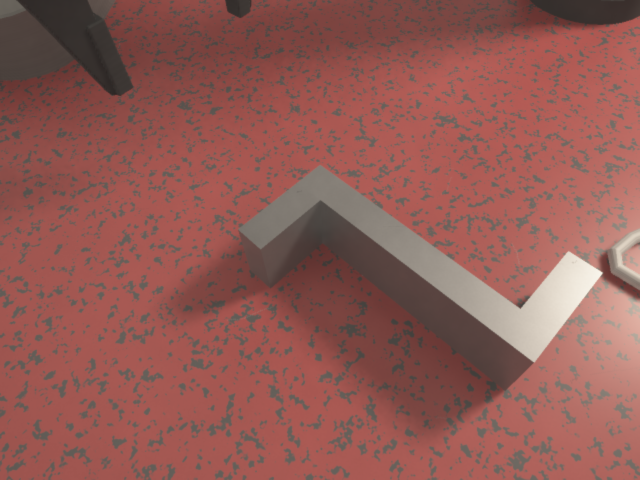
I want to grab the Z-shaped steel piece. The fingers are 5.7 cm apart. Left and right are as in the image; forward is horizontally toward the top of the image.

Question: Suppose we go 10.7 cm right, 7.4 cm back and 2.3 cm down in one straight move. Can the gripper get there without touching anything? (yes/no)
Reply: yes
